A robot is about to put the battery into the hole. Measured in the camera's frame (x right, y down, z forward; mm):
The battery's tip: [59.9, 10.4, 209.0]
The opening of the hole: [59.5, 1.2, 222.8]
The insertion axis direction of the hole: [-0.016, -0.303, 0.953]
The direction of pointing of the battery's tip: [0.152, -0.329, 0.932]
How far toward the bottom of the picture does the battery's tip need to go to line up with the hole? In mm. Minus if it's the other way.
-5
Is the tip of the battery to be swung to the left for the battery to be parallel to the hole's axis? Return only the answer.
yes
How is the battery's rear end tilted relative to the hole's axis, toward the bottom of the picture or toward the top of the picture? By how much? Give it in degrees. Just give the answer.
down, 2°
